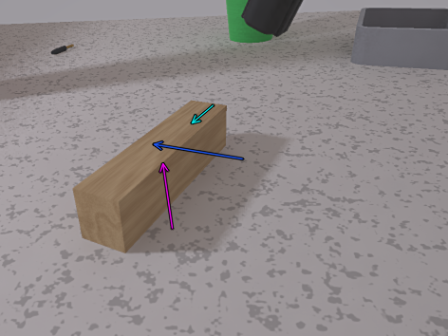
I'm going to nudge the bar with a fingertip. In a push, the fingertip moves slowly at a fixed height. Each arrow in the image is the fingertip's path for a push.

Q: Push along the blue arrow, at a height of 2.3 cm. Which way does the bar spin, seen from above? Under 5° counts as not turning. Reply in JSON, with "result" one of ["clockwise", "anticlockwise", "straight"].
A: {"result": "anticlockwise"}
